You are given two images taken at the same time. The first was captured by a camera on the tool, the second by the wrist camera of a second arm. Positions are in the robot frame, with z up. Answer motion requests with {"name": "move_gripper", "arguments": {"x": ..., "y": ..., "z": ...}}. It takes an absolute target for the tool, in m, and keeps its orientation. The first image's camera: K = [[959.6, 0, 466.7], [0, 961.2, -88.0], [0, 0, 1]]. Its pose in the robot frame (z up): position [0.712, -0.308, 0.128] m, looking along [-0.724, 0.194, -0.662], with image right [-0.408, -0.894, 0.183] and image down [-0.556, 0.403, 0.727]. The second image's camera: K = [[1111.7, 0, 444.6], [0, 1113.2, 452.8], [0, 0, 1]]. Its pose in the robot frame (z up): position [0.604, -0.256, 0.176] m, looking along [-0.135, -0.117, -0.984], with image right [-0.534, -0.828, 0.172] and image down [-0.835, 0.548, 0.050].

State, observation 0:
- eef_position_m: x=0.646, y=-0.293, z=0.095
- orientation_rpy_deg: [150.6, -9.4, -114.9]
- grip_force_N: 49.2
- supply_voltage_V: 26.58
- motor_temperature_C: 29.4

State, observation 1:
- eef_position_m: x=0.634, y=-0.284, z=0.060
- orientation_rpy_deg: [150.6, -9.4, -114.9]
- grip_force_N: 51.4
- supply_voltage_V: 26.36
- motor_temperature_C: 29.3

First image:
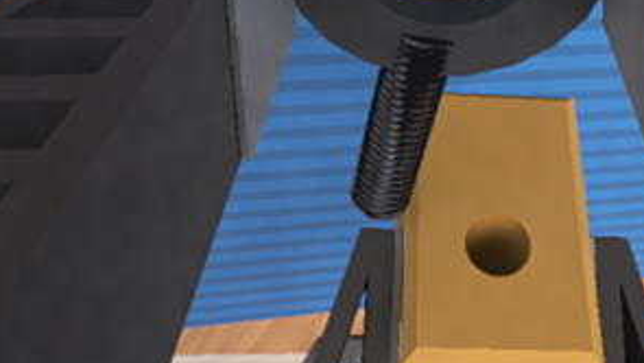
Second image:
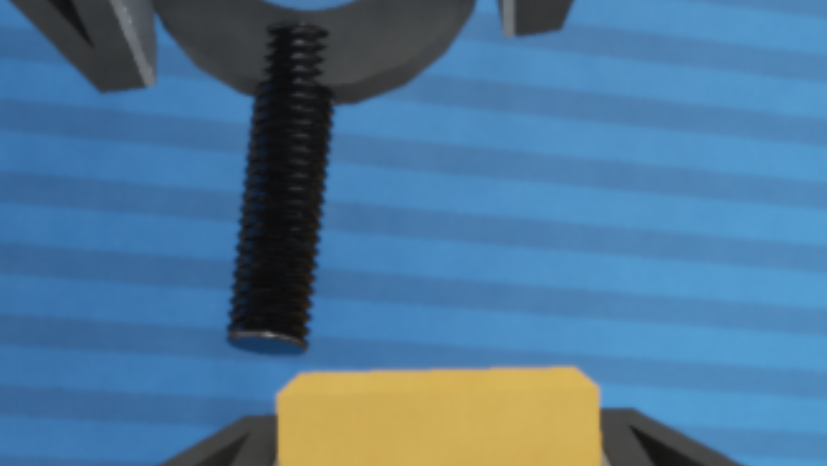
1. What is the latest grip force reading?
51.4 N
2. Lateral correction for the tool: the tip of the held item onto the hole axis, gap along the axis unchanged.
{"name": "move_gripper", "arguments": {"x": 0.626, "y": -0.296, "z": 0.067}}
